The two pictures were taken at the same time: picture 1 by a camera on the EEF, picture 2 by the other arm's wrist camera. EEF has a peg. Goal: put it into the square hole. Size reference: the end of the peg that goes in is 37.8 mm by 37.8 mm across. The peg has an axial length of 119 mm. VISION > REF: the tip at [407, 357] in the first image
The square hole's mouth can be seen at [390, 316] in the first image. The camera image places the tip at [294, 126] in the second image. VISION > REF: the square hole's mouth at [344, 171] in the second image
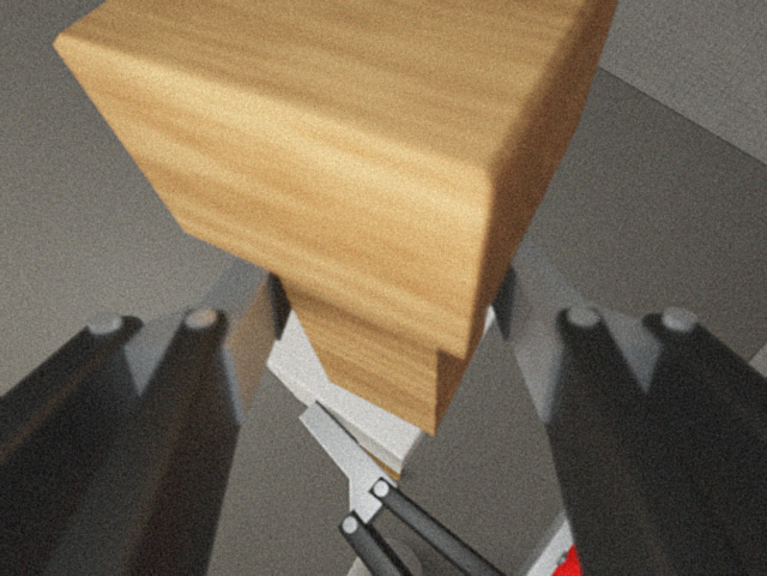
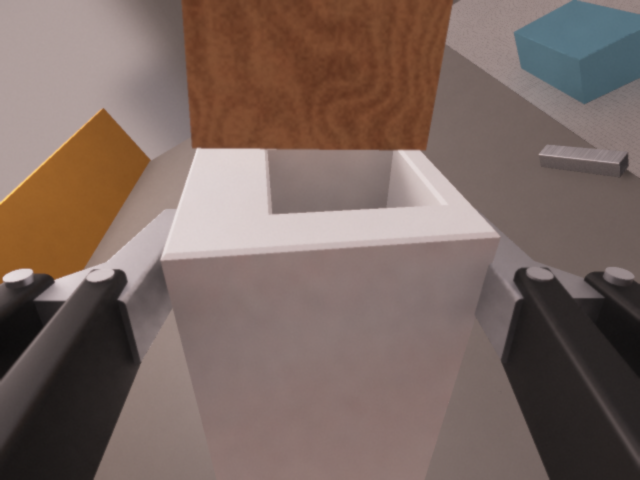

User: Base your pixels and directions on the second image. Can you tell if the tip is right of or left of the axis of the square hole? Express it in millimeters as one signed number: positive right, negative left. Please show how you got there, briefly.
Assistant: Tip at [294, 126], square hole at [344, 171]
Gap along the axis ≈ 17.8 mm
Pushed straight in, it lands at [296, 205]
Its miss has a component of 46.9 px left
Scale that way ≈ 4.12 px/mm
Offset = 46.9 / 4.12 = 11.4 mm
=> -11.4
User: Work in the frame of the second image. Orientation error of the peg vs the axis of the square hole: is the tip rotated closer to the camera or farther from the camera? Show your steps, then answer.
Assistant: Tip at [294, 126]
10 mm back along its center line: [296, 72]
If it were straight, that would be at [293, 73]
The difference has a component of 1.6 px farther from the camera
At about 1.15 px/mm, that's 1.6 / 1.15 = 1.4 mm
Its tail end leans asin(1.4 / 10) = 8° that way, so its tip points closer to the camera
=> closer
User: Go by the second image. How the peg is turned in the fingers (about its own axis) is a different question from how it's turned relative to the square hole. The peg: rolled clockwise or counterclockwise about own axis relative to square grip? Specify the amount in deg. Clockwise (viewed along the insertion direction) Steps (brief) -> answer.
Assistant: Across its tip, its midline runs from [194, 124] to [382, 128]
Square in the fingers, that would run from [207, 134] to [357, 120]
So it's rolled about 29° clockwise
=> 29° clockwise
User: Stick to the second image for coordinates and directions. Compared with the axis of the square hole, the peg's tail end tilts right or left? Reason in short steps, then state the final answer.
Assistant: Tip at [294, 126]
10 mm back along its center line: [296, 72]
If it were straight, that would be at [293, 73]
The difference has a component of 2.7 px right
At about 5.38 px/mm, that's 2.7 / 5.38 = 0.5 mm
Its tail end leans asin(0.5 / 10) = 3° that way, so its tip points left
=> right
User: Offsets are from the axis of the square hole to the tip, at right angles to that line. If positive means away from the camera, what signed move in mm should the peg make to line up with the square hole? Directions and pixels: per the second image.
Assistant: +18.7 mm
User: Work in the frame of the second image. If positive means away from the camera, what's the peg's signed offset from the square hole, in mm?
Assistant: -18.7 mm
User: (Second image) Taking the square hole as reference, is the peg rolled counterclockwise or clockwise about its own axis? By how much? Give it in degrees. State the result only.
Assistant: 7° counterclockwise
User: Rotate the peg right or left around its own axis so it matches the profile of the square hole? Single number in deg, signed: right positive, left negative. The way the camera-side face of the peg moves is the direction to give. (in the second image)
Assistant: -7
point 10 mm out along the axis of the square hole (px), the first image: [390, 306]
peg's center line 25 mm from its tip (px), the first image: [404, 323]
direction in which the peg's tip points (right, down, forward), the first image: [0.07, 0.53, 0.85]
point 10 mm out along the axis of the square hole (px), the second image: [346, 134]
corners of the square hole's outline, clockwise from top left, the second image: [267, 147], [394, 143], [443, 203], [272, 212]
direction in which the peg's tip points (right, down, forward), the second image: [-0.07, 0.90, 0.42]
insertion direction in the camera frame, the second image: [-0.02, 0.84, 0.55]
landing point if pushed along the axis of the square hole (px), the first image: [406, 370]
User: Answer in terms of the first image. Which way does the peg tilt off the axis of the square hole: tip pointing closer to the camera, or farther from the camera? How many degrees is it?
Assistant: 7° closer
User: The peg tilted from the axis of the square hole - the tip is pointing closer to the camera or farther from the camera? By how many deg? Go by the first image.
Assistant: 7° closer
